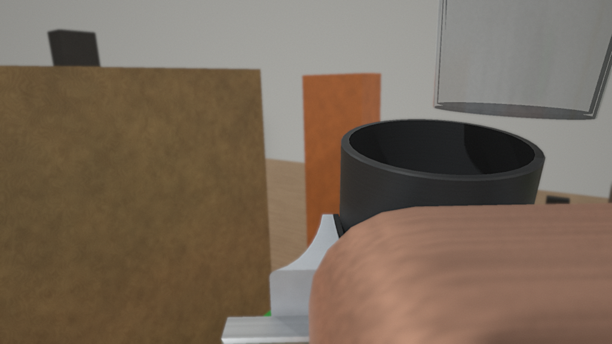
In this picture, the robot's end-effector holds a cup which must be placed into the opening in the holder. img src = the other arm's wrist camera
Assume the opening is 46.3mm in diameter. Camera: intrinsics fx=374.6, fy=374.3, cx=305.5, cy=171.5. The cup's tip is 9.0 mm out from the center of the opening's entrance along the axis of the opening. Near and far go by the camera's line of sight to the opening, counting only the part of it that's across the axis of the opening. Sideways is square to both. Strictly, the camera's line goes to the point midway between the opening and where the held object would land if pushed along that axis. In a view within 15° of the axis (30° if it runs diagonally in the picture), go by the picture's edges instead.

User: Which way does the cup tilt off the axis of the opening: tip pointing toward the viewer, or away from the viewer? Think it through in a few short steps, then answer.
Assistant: If it were straight, the cup would be seen about 78° from end-on
It's seen about 86° from end-on
Its back end leans 86 - 78 = 8° away from the viewer, so its tip points toward the viewer
=> Toward

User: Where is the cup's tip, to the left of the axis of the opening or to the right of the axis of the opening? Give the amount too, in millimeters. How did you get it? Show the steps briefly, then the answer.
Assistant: Tip at (507, 111), opening at (435, 141)
Gap along the axis ≈ 9.0 mm
Pushed straight in, it lands at (501, 145)
Its miss has a component of 65.4 px to the right
Scale that way ≈ 4.12 px/mm
Offset = 65.4 / 4.12 = 15.9 mm
=> Right, 15.9 mm
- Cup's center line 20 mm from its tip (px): (522, 26)
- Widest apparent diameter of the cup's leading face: 164 px
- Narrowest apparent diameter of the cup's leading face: 10 px
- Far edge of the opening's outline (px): (444, 121)
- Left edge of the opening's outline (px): (353, 133)
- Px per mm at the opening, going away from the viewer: 1.1
